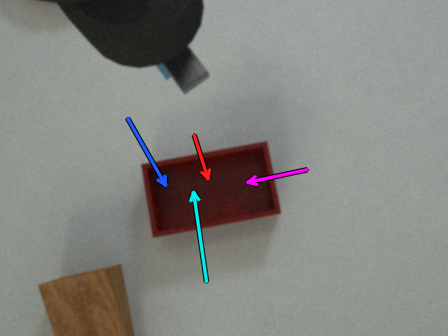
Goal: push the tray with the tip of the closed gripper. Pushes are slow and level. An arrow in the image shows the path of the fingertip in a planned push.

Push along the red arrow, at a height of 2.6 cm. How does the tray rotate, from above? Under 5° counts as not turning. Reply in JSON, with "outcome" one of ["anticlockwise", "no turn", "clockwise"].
{"outcome": "no turn"}
